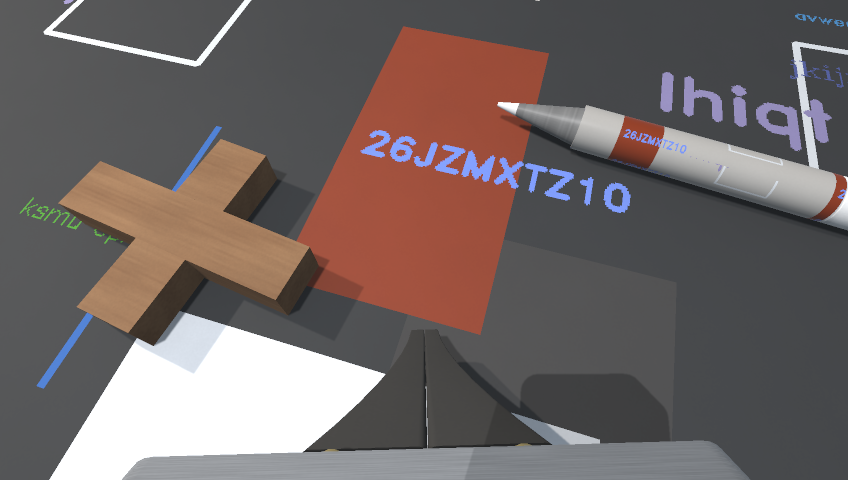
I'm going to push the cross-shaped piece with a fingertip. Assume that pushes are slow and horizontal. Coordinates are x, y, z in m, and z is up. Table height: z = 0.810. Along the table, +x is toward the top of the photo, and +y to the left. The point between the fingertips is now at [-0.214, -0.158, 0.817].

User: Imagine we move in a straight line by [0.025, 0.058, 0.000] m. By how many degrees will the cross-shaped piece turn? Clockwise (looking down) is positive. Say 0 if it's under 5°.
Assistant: 0
